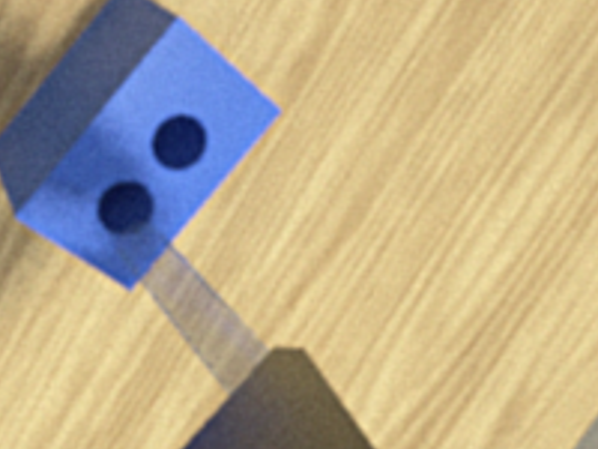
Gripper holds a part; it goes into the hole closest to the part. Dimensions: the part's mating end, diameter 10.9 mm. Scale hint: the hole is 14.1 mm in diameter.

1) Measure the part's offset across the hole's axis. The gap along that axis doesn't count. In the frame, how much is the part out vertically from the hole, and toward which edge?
5.9 mm, toward the bottom edge
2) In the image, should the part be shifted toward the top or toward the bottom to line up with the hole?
Toward the top
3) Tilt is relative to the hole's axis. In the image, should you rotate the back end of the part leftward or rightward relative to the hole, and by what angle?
Leftward, 3°
